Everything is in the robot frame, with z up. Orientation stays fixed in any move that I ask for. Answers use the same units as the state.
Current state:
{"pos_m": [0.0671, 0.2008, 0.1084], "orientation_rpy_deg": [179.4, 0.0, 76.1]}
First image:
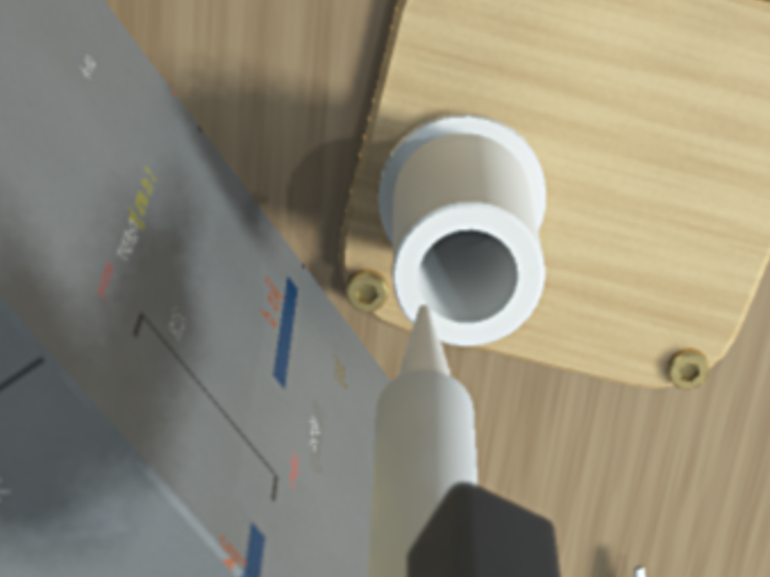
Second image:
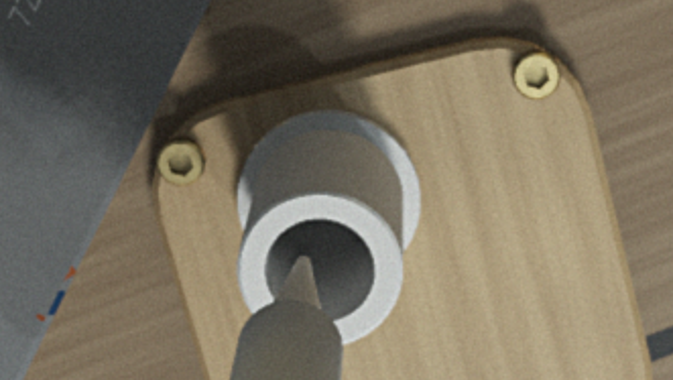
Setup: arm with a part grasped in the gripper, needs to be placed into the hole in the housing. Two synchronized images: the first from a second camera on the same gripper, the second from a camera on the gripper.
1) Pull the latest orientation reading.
[179.4, 0.0, 76.1]
